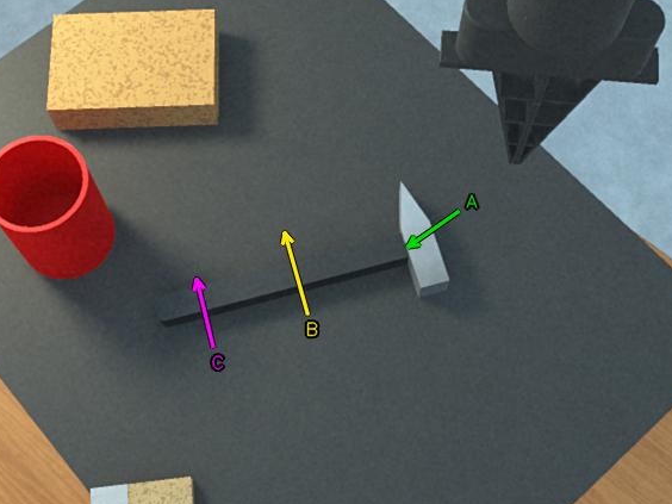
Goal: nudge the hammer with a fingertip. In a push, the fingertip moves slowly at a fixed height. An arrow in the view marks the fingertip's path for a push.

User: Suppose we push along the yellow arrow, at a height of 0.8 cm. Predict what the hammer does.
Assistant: It slides, and turns clockwise by about 30° (seen from above).
